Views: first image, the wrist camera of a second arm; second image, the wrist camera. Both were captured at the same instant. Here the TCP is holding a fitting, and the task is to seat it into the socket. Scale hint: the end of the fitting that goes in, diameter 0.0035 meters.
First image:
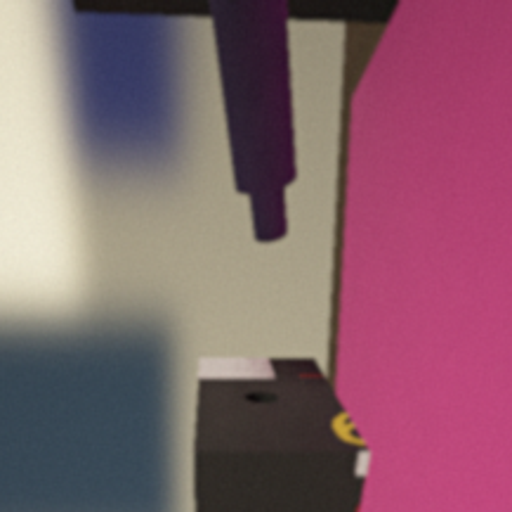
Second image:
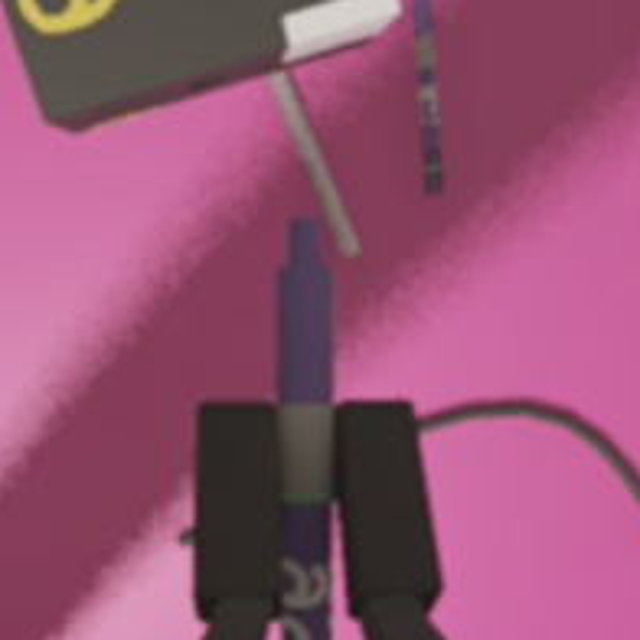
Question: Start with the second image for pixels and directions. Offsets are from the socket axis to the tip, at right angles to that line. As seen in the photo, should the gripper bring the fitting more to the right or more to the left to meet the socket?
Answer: It should bring it more to the left.
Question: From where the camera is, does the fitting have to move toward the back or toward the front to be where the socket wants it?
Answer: front
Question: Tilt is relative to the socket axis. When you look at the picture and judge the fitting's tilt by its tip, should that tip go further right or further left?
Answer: The tip should go further left.
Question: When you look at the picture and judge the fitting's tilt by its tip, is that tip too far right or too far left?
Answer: The tip is too far right.
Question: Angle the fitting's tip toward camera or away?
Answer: toward
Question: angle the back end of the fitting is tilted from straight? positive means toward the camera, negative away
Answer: +12°
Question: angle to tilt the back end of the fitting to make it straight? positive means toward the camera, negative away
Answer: -12°
